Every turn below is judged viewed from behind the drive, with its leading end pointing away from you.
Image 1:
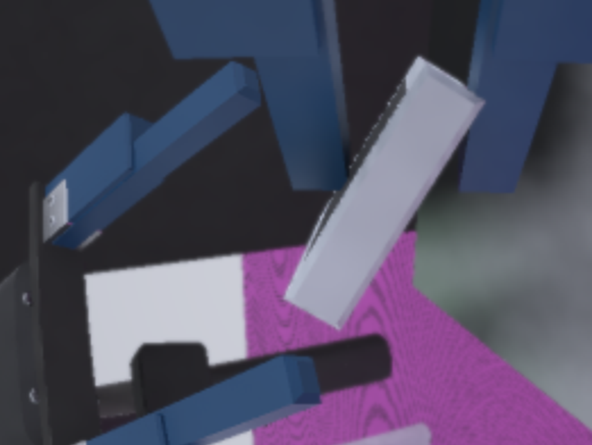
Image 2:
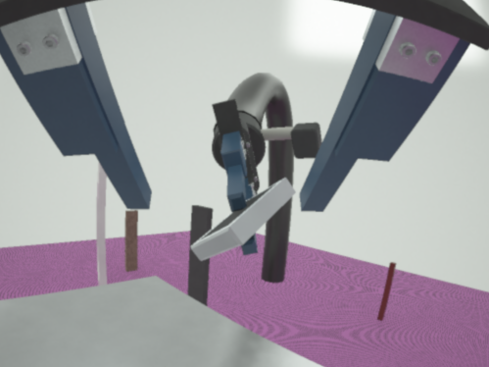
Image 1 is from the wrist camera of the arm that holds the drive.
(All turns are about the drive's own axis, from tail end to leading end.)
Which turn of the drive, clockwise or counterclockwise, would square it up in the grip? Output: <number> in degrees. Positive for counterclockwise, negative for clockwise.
31
